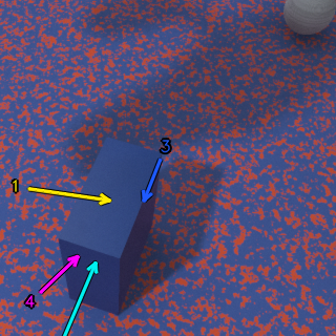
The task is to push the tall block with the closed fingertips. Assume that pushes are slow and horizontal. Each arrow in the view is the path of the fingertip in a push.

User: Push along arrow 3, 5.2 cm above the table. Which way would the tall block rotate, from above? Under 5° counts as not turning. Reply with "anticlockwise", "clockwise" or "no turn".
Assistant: clockwise

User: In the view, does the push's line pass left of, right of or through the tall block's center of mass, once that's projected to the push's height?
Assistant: Right of it

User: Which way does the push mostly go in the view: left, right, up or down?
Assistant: down
